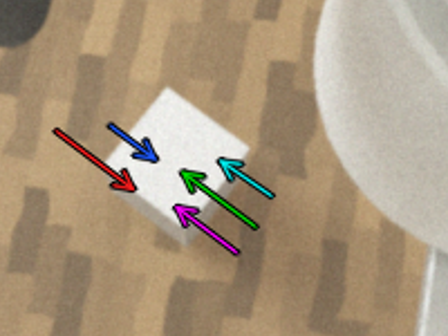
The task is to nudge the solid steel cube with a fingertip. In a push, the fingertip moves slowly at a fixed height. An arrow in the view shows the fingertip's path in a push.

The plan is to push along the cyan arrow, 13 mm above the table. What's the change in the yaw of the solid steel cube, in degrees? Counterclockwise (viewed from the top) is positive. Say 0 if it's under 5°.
25
